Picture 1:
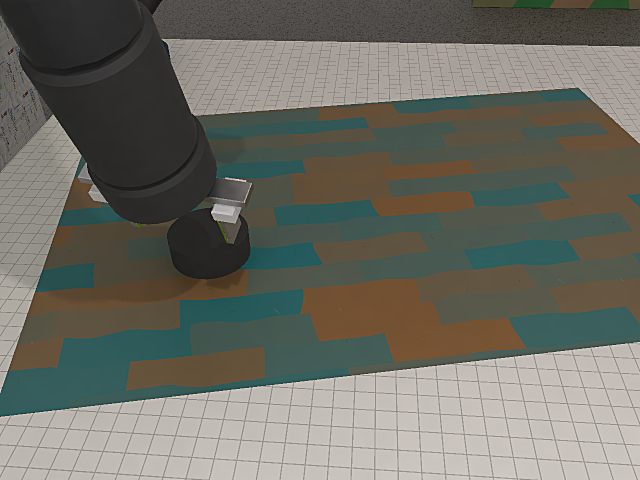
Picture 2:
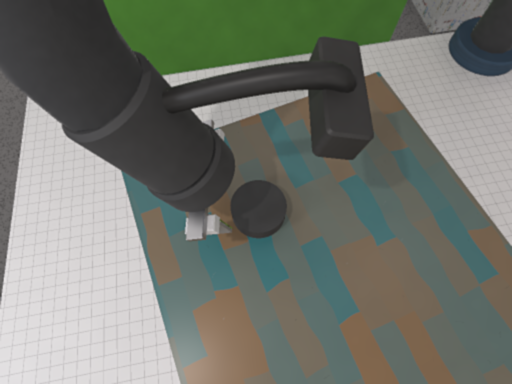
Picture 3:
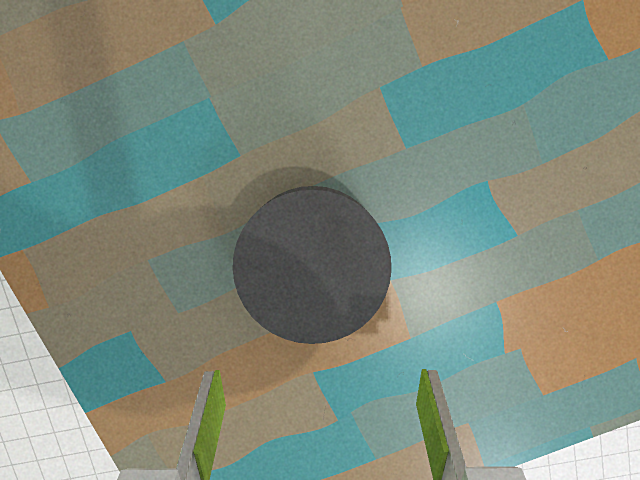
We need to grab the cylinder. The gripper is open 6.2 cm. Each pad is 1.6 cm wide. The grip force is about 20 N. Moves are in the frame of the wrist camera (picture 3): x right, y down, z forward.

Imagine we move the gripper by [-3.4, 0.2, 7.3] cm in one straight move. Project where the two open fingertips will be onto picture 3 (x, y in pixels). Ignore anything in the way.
[187, 340] and [314, 339]

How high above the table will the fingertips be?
-2.2 cm

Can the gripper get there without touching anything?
No.

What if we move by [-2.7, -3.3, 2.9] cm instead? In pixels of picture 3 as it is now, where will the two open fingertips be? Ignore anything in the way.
[168, 276] and [329, 275]

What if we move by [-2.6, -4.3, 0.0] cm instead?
[140, 253] and [335, 252]

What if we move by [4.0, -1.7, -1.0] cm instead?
[352, 340] and [562, 339]

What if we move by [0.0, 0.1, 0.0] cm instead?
[223, 391] and [418, 390]

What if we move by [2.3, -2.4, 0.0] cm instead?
[295, 310] and [490, 309]
